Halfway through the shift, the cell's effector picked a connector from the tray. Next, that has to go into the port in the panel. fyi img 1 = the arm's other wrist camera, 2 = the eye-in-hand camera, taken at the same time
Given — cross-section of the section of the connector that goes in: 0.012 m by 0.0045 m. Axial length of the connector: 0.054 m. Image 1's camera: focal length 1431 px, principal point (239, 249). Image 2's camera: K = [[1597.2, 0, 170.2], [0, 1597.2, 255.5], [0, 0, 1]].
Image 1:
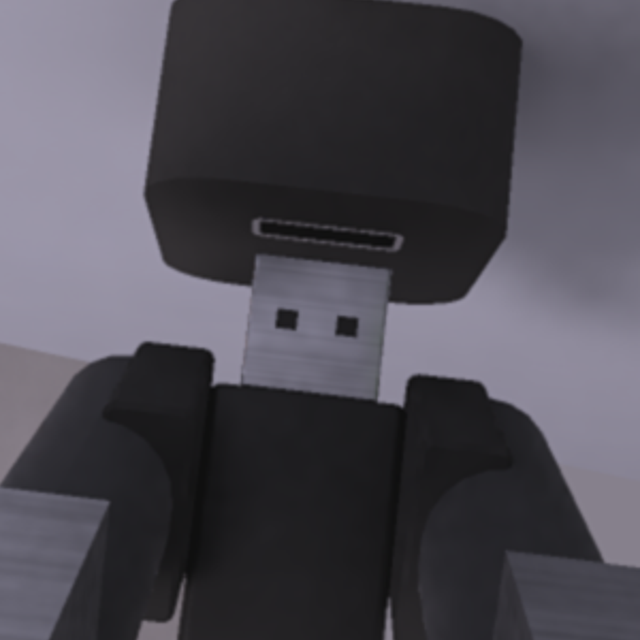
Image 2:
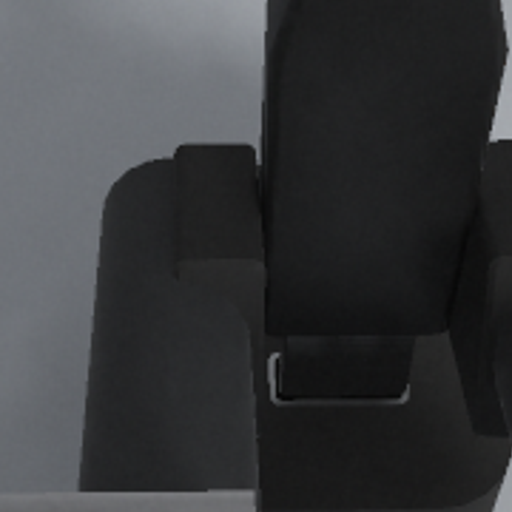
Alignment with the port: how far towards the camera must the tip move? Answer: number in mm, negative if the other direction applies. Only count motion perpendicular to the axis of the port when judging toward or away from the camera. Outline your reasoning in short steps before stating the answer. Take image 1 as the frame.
Image 1: tip at (323, 264), port at (327, 234)
Image 2: tip at (341, 375), port at (338, 378)
Let g be the gap along the axis, d the offset away from image 1's camera, and s the offset to the right in image 1
s ≈ 0.0 mm
In image 1 it looks 2.7 mm out along the axis: 0.97 g + 0.25 d = 2.7
In image 2 it looks 0.3 mm out along the axis: 0.5 g + 0.85 d - 0.16 s = 0.3
Solving: g = 3.2 mm, d = -1.5 mm
So: -1.5
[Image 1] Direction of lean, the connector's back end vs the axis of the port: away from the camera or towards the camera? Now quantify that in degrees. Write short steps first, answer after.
If it were straight, the connector would be seen about 77° from end-on
It's seen about 79° from end-on
Its back end leans 79 - 77 = 2° away from the camera, so its tip points towards the camera
So: 2° away
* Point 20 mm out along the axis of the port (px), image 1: (302, 453)
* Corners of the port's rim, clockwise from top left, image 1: (259, 219), (397, 235), (392, 248), (259, 233)
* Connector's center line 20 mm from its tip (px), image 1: (297, 488)
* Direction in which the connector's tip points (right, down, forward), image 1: [0.12, -0.97, 0.19]
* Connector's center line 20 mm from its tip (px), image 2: (357, 251)
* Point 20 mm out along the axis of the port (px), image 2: (353, 265)
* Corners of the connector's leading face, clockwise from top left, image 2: (278, 356), (401, 355), (406, 395), (280, 396)
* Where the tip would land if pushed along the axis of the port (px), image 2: (339, 391)
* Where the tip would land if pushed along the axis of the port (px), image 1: (327, 230)
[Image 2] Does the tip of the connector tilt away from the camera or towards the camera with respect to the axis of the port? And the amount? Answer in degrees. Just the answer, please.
2° towards
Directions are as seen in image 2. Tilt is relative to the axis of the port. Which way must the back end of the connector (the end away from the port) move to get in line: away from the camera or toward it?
Toward it
